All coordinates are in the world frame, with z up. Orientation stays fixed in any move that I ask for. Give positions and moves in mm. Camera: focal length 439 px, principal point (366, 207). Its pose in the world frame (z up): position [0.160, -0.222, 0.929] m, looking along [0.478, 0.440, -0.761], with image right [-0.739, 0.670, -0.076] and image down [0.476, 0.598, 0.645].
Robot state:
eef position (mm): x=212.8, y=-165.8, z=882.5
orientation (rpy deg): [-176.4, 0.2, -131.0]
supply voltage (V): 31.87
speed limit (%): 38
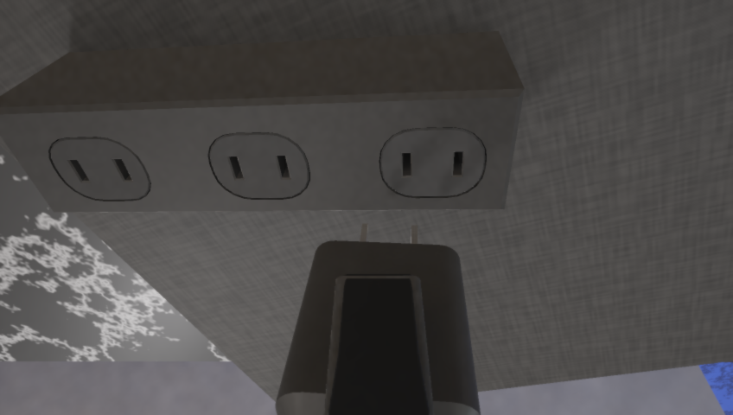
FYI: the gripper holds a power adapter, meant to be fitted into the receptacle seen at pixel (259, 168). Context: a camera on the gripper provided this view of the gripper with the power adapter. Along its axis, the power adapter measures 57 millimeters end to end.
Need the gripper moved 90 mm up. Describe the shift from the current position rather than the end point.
x=0.0, y=0.0, z=90.0
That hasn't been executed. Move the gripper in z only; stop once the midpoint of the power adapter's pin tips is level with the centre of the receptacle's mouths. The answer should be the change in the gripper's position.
x=0.0, y=0.0, z=-7.2
